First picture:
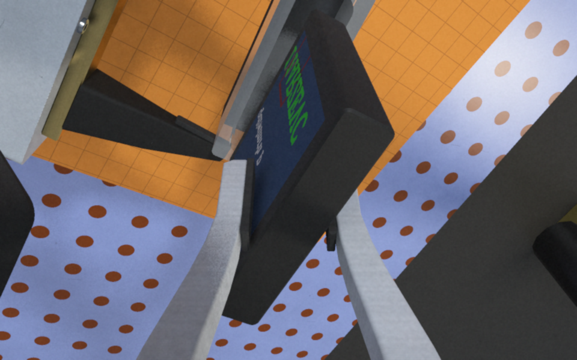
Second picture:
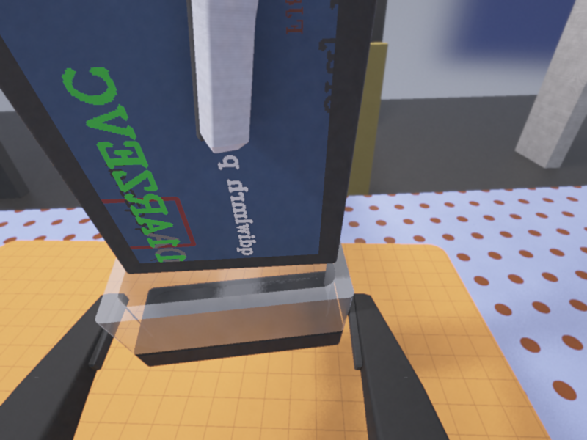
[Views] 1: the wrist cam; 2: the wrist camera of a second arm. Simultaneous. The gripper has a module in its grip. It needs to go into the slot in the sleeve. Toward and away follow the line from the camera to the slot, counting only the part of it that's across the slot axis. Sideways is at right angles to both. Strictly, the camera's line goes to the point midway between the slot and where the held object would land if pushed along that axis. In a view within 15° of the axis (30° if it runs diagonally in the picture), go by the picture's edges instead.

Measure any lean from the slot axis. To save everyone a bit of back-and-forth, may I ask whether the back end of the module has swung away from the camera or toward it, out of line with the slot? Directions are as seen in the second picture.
Away
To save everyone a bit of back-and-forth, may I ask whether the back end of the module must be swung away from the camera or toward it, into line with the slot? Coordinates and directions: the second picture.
Toward
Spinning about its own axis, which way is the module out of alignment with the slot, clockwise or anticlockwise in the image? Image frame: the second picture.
It's out clockwise.
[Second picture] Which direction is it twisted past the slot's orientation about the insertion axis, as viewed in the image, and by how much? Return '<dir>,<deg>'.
clockwise,3
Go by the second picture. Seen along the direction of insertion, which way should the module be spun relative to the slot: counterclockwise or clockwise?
It should be spun counterclockwise.
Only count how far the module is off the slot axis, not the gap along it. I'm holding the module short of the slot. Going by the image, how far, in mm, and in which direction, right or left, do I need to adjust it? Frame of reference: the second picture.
2.5 mm, left
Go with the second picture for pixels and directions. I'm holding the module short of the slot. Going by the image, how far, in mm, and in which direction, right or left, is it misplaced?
2.5 mm, right
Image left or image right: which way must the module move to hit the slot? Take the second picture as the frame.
Image left
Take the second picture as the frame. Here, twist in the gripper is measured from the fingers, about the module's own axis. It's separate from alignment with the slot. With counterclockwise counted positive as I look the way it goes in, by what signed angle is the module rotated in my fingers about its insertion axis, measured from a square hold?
-29°
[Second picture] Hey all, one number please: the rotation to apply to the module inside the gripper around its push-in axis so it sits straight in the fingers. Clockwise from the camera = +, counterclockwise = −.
-29°
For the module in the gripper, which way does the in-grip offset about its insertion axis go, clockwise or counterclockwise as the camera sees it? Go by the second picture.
clockwise
